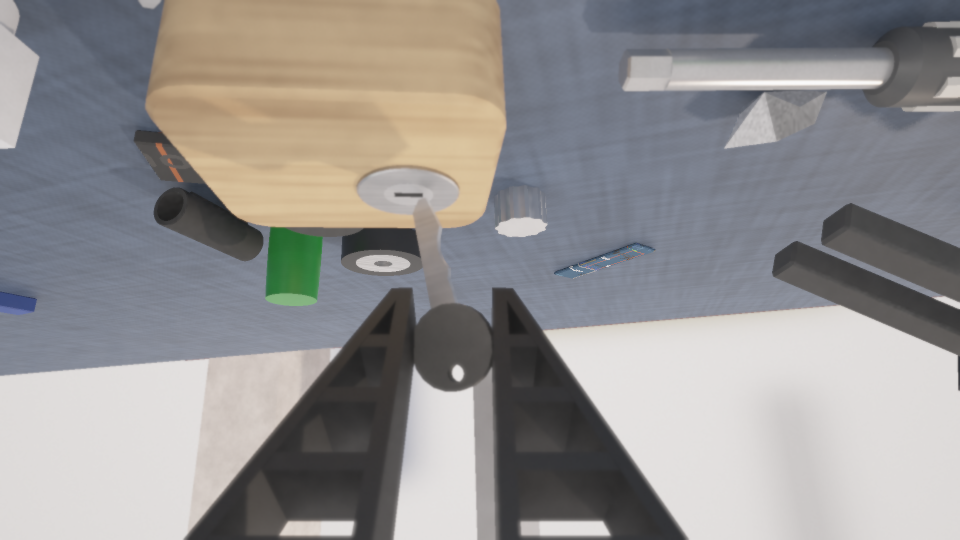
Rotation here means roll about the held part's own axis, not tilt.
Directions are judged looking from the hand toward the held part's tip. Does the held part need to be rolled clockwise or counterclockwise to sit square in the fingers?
clockwise
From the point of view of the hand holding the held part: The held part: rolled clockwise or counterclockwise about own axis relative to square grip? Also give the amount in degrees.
counterclockwise, 21.1°
